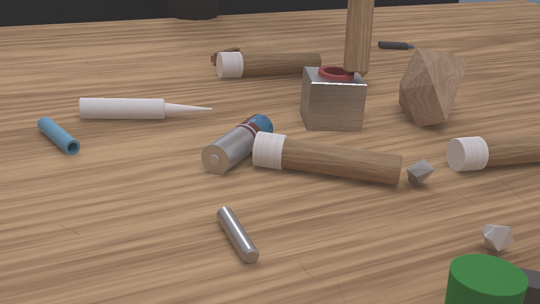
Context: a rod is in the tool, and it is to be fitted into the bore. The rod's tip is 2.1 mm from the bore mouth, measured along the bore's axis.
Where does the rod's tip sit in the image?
(355, 71)

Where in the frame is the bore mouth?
(336, 71)

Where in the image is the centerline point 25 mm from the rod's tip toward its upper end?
(358, 39)

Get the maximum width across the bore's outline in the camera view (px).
26

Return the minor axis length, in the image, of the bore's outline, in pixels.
7

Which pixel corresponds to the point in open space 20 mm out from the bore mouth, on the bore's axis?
(339, 46)

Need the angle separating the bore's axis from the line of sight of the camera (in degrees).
74

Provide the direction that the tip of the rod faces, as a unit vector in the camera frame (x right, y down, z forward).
[-0.05, 0.98, 0.18]

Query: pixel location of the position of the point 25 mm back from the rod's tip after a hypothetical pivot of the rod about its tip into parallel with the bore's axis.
(359, 40)

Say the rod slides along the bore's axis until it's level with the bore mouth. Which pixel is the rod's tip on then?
(355, 74)

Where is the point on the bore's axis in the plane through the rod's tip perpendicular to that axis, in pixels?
(336, 68)

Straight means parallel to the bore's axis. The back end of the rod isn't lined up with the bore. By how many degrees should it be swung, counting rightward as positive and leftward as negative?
+2°

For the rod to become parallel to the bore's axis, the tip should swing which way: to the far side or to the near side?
Far side

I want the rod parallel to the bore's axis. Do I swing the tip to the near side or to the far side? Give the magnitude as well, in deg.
12° to the far side

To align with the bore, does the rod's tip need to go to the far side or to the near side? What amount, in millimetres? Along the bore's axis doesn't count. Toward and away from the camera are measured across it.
Hard to tell from this view: somewhere between 2 mm to the near side and 10 mm to the far side. I'd look again from closer, or from another side.

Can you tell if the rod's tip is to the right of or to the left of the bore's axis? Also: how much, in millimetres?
15 mm right
